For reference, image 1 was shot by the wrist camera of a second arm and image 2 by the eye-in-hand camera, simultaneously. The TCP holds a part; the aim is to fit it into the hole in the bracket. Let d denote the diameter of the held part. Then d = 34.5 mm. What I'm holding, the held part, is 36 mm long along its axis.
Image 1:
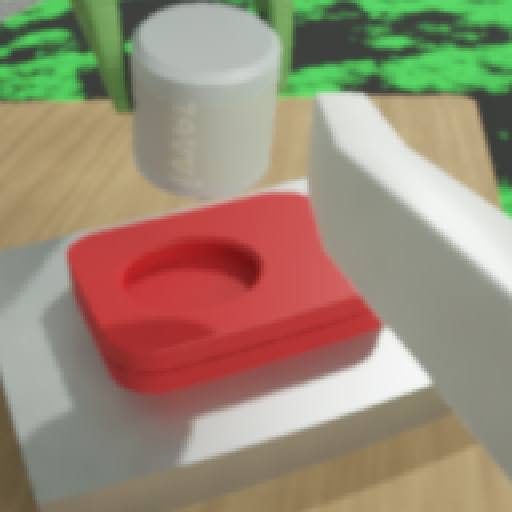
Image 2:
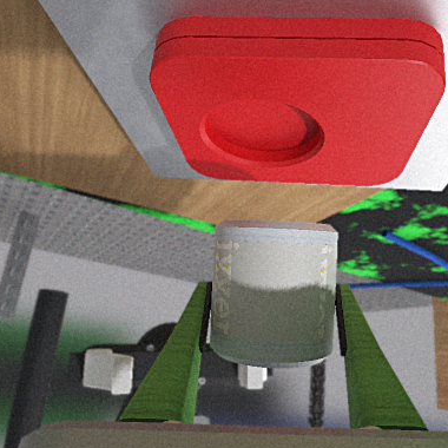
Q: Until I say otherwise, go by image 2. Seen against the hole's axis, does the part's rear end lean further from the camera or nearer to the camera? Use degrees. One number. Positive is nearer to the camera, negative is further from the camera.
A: -17.8
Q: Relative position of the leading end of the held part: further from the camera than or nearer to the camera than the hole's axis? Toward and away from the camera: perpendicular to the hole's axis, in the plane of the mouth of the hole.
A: nearer
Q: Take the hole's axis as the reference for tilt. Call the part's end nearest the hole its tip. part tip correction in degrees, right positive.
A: 2.5
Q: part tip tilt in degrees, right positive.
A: -2.5
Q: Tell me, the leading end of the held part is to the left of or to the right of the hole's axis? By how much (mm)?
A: right, 6.5 mm
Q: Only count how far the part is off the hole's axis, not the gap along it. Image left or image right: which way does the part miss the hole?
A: Image right
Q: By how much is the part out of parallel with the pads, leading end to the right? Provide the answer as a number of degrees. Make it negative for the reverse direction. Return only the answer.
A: 1.7
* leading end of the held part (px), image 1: (200, 159)
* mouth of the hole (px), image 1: (189, 270)
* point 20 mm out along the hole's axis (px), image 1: (182, 202)
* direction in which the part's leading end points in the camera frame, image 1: [-0.02, 0.79, 0.61]
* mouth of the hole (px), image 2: (261, 138)
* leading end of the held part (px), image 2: (276, 223)
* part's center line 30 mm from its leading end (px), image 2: (271, 329)
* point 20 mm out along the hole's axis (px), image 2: (256, 196)
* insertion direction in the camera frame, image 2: [0.09, -0.94, 0.32]
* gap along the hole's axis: 29.2 mm
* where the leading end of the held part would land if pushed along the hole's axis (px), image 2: (283, 133)
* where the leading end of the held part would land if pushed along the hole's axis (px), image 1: (210, 259)
